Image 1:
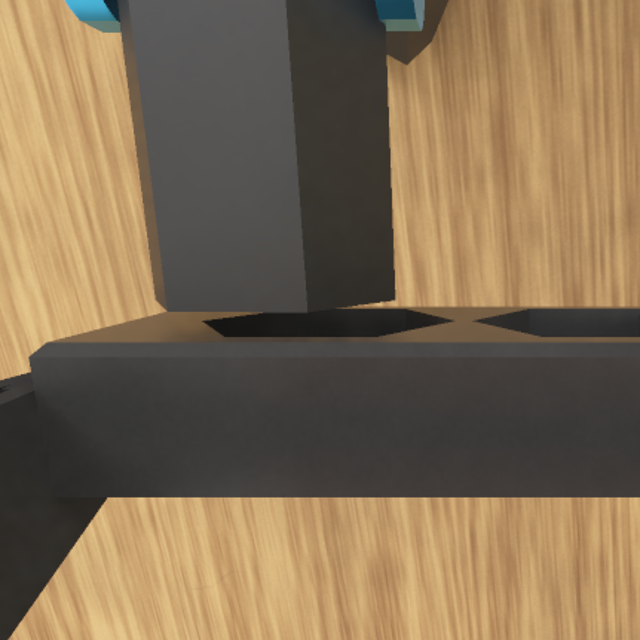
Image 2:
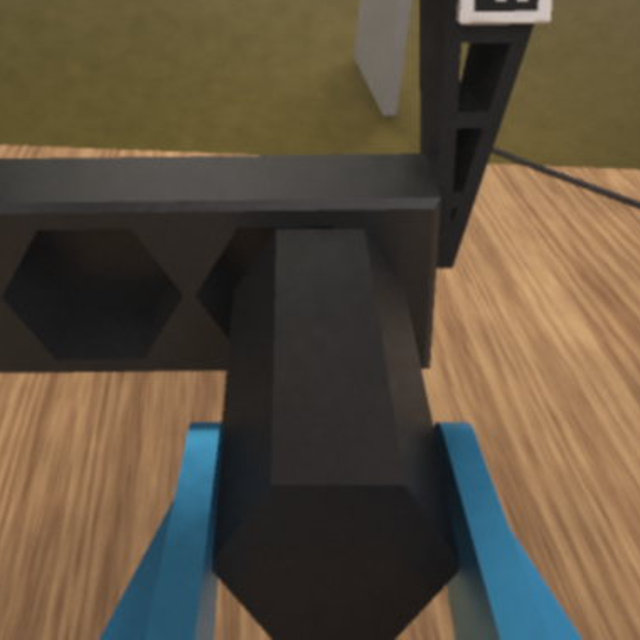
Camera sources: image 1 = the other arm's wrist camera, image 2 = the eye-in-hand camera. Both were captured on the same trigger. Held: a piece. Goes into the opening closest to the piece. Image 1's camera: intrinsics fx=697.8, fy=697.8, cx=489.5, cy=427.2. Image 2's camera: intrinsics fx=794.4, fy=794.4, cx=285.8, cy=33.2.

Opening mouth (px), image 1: (329,320)
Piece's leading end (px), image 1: (275,300)
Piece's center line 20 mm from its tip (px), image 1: (262,151)
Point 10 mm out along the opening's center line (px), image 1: (324,252)
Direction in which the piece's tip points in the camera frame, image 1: [0.00, 0.96, 0.27]
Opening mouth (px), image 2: (286,294)
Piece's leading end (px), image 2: (319,291)
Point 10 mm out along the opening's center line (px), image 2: (286,328)
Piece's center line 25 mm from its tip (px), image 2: (325,386)
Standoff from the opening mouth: 3.4 mm
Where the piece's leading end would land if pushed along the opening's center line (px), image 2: (318,281)
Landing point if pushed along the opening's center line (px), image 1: (277,323)

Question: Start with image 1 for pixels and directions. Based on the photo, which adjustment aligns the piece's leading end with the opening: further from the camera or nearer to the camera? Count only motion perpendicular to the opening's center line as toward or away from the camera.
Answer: Further

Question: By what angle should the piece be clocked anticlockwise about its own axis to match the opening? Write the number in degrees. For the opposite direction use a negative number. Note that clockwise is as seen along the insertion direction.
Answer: 1

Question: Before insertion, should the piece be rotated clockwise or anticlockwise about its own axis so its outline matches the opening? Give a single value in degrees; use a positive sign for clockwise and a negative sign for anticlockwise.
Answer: -1
